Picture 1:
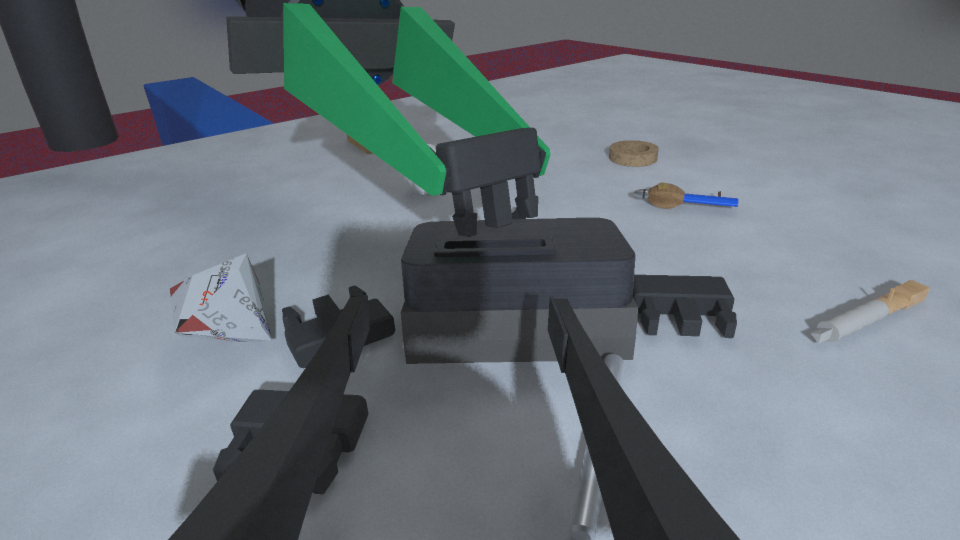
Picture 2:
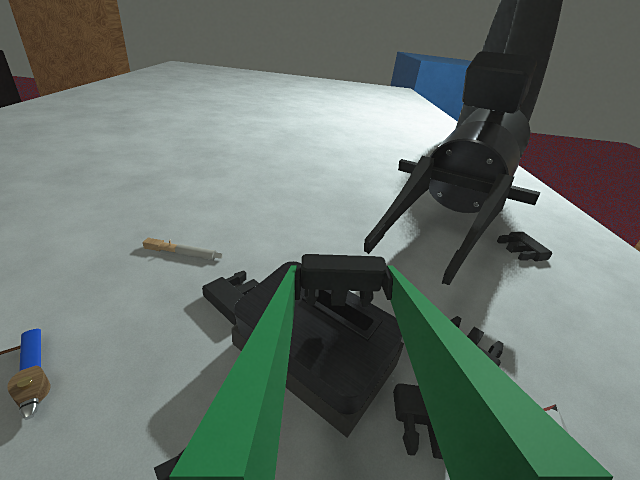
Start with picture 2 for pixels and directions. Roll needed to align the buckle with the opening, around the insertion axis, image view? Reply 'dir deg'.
cw 38
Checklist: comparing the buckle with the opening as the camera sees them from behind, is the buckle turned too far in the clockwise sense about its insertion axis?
No
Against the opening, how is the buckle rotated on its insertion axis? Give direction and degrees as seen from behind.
Anticlockwise 38°
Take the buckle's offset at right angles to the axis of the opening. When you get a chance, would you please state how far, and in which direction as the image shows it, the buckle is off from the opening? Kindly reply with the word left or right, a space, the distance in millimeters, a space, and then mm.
left 2.2 mm
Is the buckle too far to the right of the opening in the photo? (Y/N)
N
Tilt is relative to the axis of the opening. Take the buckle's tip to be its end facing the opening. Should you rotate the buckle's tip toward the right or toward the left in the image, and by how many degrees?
Toward the right, 3°
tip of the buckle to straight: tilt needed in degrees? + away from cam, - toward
-7°
